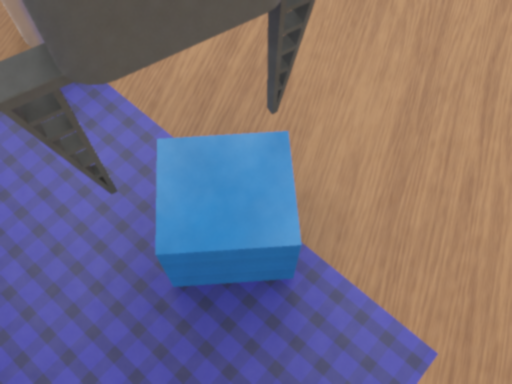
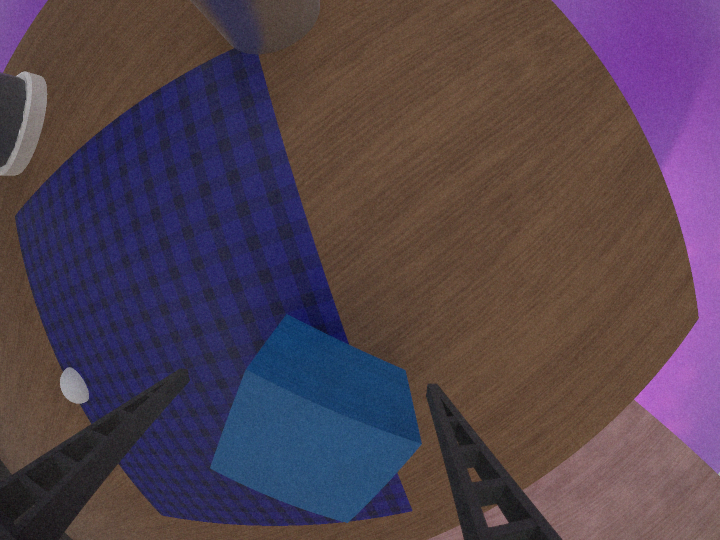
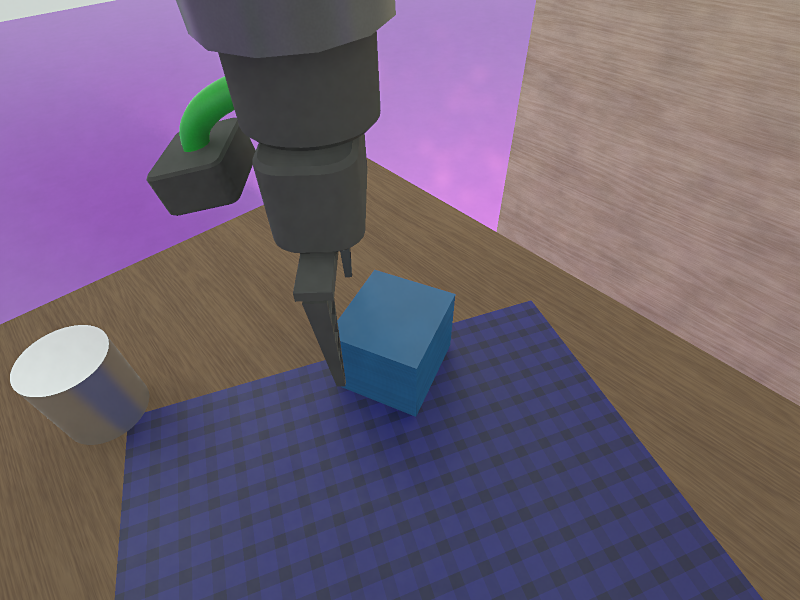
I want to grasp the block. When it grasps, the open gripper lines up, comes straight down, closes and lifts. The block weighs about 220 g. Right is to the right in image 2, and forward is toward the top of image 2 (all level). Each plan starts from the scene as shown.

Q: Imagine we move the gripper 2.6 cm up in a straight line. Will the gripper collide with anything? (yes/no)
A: no

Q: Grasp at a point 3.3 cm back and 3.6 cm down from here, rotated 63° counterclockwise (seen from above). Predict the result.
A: It's held firmly, and lifts cleanly.

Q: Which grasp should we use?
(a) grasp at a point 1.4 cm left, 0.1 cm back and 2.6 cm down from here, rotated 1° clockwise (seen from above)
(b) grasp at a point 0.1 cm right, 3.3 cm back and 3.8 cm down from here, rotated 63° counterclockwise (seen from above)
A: (b)

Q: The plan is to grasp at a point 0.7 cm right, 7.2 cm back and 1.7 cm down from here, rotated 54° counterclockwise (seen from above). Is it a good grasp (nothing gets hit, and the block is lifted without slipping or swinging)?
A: No.

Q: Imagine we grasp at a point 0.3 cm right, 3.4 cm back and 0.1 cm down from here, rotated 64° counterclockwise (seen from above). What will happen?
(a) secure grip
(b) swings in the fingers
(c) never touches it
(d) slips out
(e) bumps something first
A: a

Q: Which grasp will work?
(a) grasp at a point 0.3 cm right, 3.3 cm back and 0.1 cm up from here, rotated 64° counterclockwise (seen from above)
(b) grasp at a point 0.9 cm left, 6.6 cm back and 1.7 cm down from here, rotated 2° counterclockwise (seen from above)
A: (a)

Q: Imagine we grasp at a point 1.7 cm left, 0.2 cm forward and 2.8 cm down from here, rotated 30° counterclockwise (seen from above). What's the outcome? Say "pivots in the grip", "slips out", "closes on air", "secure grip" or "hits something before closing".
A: slips out

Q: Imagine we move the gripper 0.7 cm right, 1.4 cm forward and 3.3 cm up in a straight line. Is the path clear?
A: Yes.

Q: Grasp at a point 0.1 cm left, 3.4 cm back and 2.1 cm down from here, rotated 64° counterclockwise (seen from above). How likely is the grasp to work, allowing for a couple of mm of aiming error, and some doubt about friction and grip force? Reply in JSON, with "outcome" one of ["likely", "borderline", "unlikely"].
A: {"outcome": "likely"}

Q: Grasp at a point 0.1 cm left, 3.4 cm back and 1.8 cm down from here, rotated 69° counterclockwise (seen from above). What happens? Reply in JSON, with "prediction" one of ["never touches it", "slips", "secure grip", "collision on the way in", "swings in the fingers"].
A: {"prediction": "secure grip"}

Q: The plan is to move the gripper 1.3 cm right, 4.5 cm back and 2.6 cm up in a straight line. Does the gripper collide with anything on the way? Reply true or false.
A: false
